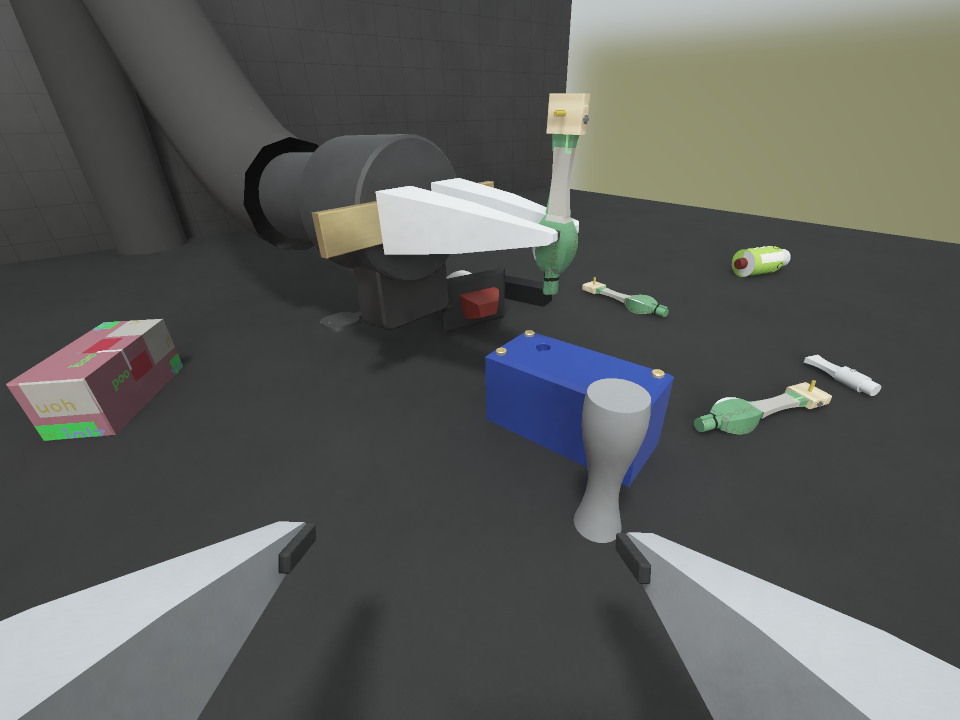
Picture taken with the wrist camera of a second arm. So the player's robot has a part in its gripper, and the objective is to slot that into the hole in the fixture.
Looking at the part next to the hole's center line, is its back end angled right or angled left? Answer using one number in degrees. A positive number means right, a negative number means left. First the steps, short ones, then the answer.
Leading end at (550, 291)
50 mm back along its center line: (561, 176)
If it were straight, that would be at (557, 175)
The difference has a component of 4.3 px right
At about 2.49 px/mm, that's 4.3 / 2.49 = 1.7 mm
Its back end leans asin(1.7 / 50) = 2° that way, so its leading end points left
Answer: 2
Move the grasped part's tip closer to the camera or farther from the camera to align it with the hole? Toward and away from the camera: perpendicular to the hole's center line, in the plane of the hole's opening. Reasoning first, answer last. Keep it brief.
Leading end at (550, 291), hole at (543, 347)
Gap along the axis ≈ 27.0 mm
Pushed straight in, it lands at (546, 343)
Its miss has a component of 3.8 px farther from the camera
Scale that way ≈ 0.93 px/mm
Offset = 3.8 / 0.93 = 4.1 mm
Answer: Closer
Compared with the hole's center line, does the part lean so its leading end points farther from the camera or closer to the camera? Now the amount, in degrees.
Farther, 1°
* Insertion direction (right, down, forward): [0.02, 0.87, 0.49]
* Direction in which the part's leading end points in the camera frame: [-0.01, 0.86, 0.51]
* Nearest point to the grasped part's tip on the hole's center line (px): (546, 294)
